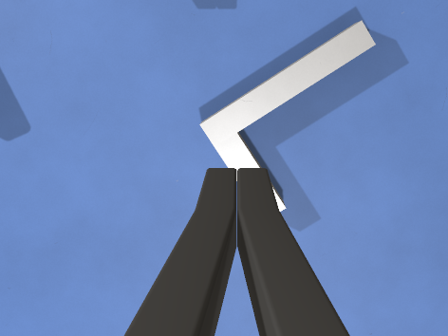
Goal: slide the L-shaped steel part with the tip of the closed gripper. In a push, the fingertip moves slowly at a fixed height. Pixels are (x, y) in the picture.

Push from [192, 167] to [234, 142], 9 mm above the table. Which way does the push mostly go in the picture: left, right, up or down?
right

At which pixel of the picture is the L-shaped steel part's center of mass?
[273, 115]

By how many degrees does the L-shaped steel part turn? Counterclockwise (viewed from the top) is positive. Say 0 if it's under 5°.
0
